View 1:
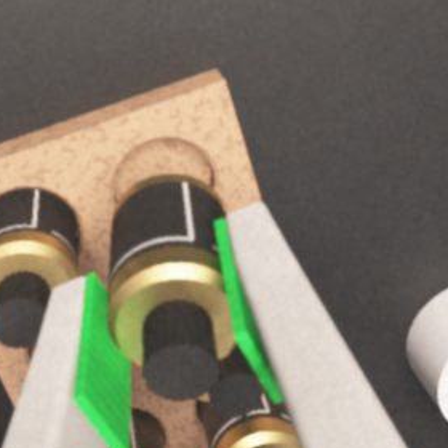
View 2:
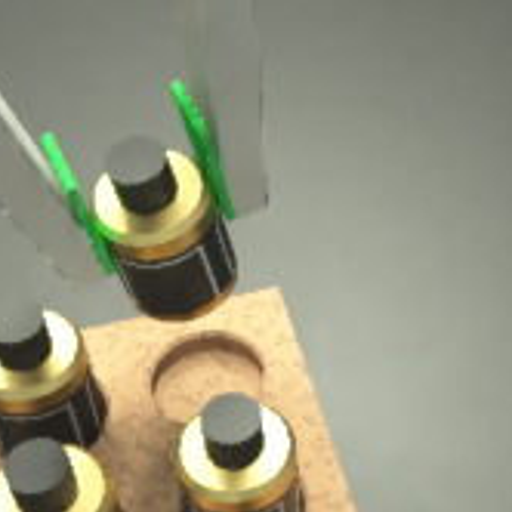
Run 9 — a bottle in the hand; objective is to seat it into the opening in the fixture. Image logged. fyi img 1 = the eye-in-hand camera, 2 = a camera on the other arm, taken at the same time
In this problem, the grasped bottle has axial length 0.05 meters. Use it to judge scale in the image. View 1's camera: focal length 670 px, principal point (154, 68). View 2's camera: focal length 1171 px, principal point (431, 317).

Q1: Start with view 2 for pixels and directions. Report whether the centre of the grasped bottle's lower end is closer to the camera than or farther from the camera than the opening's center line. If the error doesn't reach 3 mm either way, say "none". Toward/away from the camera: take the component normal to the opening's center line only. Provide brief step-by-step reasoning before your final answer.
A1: View 2: leading end at (184, 280), opening at (207, 377)
View 1: leading end at (169, 218), opening at (165, 188)
Let g be the gap along the axis, d the offset away from view 2's camera, and s the offset to the right in view 2
s ≈ -1.9 mm
In view 2 it looks 26.9 mm out along the axis: 0.61 g + 0.79 d = 26.9
In view 1 it looks 7.6 mm out along the axis: 0.47 g - 0.88 d + 0.05 s = 7.6
Solving: g = 32.8 mm, d = 8.8 mm
So: Farther

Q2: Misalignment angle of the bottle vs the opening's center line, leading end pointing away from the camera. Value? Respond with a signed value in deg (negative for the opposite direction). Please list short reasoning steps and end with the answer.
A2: Leading end at (184, 280)
50 mm back along its center line: (135, 159)
If it were straight, that would be at (160, 141)
The difference has a component of 12.8 px closer to the camera
At about 2.84 px/mm, that's 12.8 / 2.84 = 4.5 mm
Its rear end leans asin(4.5 / 50) = 5° that way, so its leading end points farther from the camera
So: 5

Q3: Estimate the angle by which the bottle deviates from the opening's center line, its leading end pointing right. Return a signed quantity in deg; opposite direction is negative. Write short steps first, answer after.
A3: Leading end at (184, 280)
50 mm back along its center line: (135, 159)
If it were straight, that would be at (160, 141)
The difference has a component of 27.9 px left
At about 4.31 px/mm, that's 27.9 / 4.31 = 6.5 mm
Its rear end leans asin(6.5 / 50) = 7° that way, so its leading end points right
So: 7
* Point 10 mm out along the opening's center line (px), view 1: (170, 203)
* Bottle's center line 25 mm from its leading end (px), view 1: (174, 284)
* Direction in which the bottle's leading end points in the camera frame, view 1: [-0.02, -0.40, 0.92]
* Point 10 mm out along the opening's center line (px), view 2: (204, 355)
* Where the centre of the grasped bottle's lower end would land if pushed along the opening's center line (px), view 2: (197, 354)
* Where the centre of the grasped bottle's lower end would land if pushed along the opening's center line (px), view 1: (153, 165)

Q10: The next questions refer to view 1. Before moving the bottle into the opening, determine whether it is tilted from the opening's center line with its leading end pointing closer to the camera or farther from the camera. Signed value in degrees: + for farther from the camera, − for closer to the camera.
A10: -5
